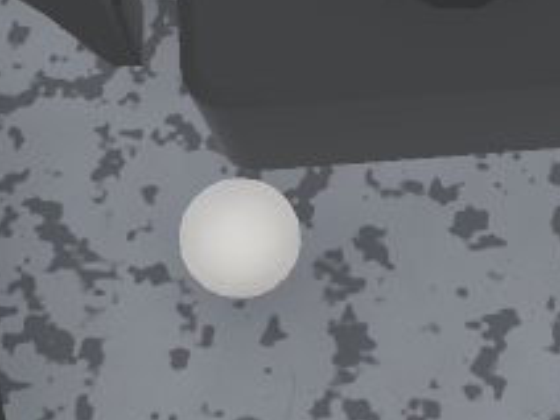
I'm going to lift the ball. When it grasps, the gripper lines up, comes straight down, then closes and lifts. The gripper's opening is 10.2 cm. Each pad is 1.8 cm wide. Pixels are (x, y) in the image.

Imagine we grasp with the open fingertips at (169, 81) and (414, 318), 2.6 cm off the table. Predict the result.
It slips out of the fingers as they lift.
